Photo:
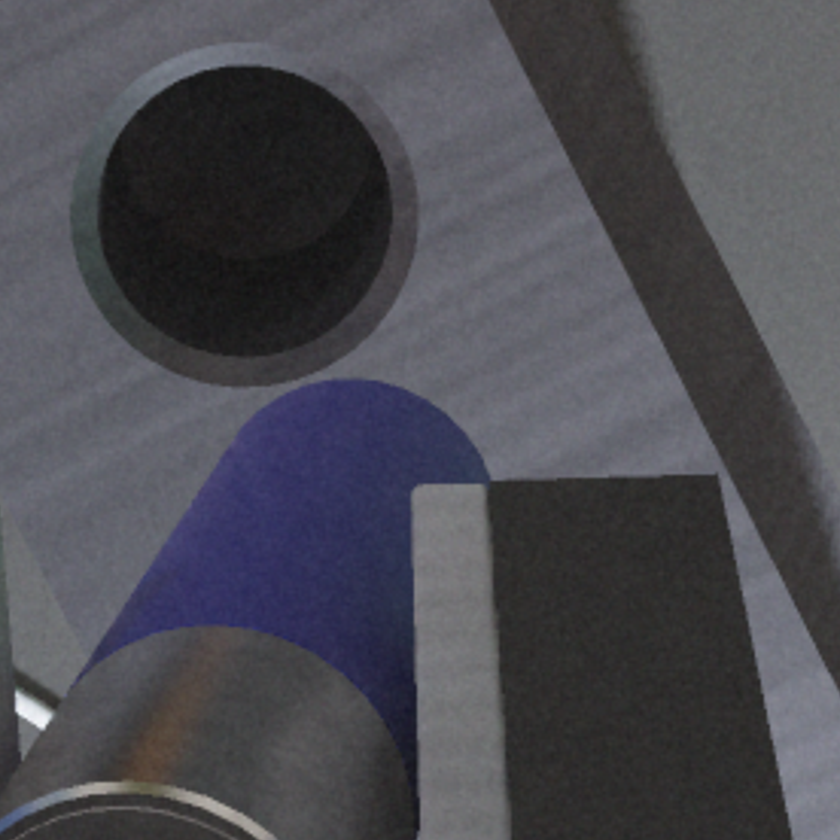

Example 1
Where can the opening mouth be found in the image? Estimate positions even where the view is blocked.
(244, 215)
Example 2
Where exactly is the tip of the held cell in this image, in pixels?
(355, 519)
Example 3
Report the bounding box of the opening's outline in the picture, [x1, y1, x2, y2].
[96, 68, 392, 362]
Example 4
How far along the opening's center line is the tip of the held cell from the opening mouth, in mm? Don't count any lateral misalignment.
Hard to tell from nearly end-on: probably 9 to 24 mm. A look from the side would help.
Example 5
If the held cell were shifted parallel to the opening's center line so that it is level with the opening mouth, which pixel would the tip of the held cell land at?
(340, 389)
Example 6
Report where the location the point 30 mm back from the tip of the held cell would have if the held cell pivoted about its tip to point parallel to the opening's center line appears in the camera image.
(386, 799)
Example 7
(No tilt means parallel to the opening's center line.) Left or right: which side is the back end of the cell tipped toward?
Left
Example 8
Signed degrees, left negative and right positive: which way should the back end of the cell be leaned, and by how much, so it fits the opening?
+8°
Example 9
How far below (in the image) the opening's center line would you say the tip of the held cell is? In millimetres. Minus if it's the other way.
+7.5
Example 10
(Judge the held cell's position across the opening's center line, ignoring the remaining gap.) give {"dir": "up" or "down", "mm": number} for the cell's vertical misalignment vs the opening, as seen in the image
{"dir": "down", "mm": 7.5}
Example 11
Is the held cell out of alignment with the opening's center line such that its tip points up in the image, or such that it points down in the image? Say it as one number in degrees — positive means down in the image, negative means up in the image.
0
